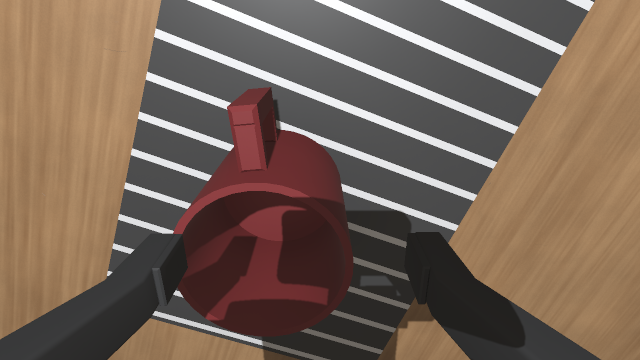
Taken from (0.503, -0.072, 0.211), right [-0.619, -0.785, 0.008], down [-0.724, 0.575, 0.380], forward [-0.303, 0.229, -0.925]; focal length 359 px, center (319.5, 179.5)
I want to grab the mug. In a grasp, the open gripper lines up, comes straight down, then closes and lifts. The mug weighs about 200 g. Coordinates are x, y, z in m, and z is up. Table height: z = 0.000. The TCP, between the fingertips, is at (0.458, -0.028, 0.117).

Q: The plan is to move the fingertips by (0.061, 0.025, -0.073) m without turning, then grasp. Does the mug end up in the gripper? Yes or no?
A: No

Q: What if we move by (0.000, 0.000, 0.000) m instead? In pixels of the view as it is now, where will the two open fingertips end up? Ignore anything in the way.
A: (185, 250) and (405, 249)

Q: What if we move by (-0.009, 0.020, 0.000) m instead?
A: (162, 300) and (369, 299)

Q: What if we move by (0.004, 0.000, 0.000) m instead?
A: (176, 242) and (398, 241)
